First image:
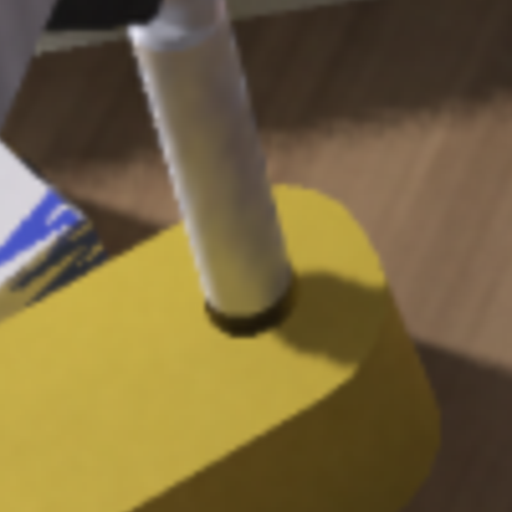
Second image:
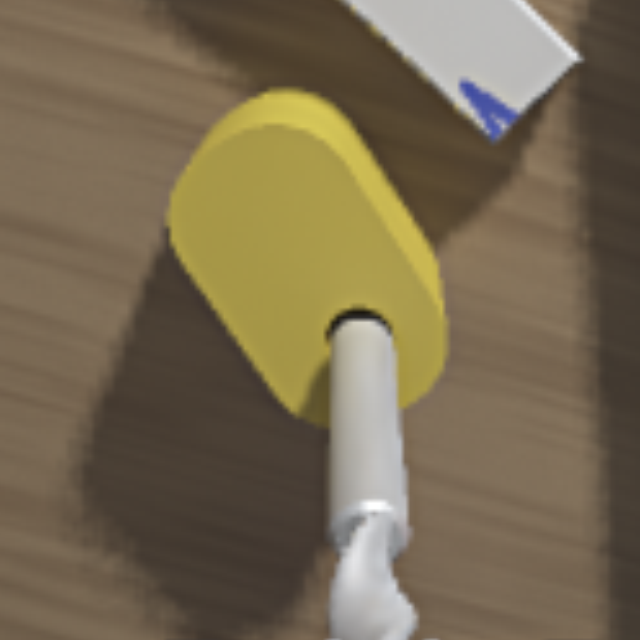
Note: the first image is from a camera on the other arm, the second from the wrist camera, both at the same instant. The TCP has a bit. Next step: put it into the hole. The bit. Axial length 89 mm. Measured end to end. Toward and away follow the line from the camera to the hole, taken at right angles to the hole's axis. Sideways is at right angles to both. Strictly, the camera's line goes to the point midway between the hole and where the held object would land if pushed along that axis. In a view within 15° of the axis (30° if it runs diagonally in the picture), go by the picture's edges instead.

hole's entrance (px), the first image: (253,294)
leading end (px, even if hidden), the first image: (248,281)
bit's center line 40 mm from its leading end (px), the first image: (175,8)
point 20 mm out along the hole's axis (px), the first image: (196,172)
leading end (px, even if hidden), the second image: (361,345)
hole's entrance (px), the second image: (359,339)
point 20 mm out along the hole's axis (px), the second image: (356,407)
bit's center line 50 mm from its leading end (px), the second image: (371,605)
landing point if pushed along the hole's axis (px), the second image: (361,339)
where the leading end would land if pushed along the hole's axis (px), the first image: (253,291)
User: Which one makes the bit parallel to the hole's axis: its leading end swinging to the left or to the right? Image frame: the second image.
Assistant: right
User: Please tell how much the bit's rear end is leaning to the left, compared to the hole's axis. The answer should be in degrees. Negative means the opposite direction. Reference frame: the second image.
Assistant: -2
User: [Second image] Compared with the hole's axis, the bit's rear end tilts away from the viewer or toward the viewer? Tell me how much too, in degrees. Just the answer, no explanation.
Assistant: away, 5°
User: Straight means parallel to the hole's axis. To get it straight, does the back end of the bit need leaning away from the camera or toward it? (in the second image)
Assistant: Toward the camera
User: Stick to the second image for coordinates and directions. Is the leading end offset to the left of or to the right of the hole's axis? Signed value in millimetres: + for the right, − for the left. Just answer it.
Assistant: 0.3
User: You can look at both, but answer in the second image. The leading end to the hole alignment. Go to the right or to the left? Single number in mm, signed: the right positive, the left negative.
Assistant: -0.3
